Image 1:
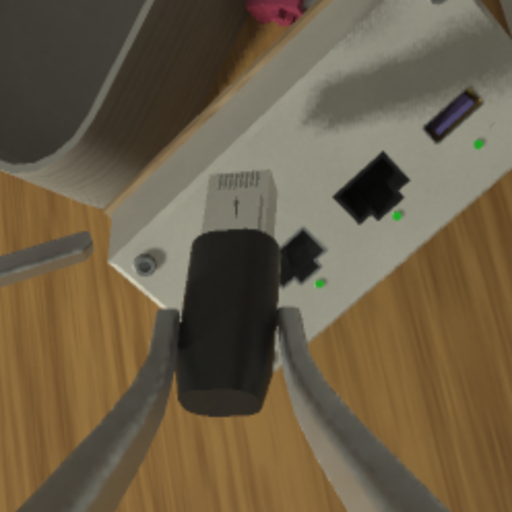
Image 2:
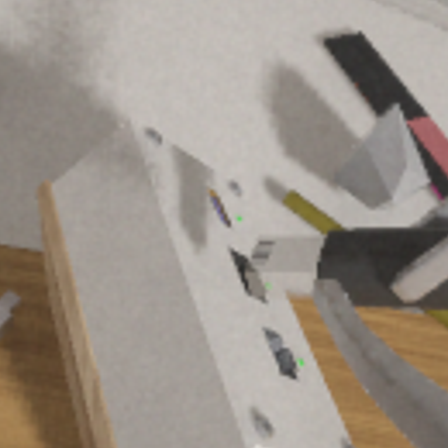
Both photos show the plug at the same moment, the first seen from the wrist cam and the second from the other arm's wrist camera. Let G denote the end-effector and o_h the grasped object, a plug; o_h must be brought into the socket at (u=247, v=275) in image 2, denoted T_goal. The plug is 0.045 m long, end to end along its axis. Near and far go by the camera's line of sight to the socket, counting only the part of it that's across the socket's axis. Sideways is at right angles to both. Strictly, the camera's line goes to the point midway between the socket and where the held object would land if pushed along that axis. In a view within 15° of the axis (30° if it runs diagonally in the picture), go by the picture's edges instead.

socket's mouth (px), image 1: (371, 188)
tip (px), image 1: (244, 182)
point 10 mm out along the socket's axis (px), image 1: (383, 205)
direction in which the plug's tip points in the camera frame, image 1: [0.09, -0.81, 0.57]
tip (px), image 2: (254, 266)
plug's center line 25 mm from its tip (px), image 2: (379, 267)
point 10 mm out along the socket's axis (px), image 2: (280, 252)
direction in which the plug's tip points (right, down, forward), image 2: [-0.89, 0.02, 0.46]
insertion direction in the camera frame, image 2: [-0.72, 0.57, 0.40]
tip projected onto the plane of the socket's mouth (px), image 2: (206, 300)
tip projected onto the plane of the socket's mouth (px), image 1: (236, 160)
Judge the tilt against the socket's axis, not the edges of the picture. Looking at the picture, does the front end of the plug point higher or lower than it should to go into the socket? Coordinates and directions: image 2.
higher
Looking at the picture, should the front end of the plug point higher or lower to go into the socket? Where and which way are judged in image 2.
lower
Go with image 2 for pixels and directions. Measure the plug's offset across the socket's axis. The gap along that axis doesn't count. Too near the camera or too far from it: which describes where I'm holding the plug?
Too near the camera.
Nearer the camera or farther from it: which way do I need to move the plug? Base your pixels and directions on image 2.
Farther from it.
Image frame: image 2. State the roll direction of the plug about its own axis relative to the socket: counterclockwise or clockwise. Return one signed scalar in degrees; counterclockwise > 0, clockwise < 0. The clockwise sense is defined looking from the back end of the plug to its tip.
-29
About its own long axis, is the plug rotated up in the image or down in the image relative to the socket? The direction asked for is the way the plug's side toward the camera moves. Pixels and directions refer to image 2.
up
